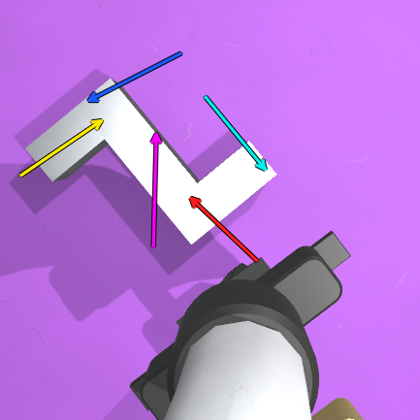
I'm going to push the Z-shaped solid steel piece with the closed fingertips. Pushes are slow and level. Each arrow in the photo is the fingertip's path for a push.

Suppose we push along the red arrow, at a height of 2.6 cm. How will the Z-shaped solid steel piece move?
It slides along with almost no turn.
